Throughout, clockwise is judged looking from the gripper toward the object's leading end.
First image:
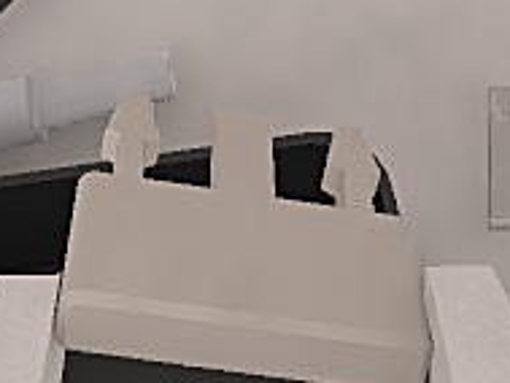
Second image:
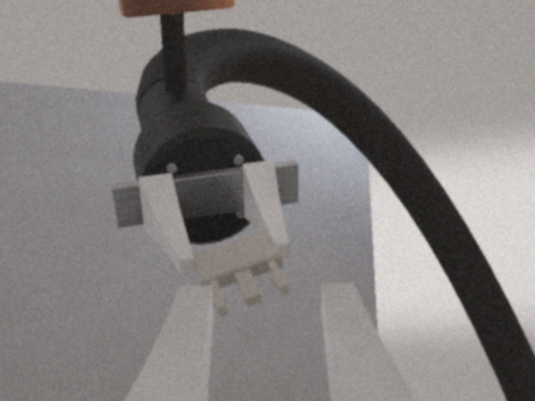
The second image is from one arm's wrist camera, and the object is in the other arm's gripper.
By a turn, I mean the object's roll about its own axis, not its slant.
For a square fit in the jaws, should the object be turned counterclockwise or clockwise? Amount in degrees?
counterclockwise, 11°
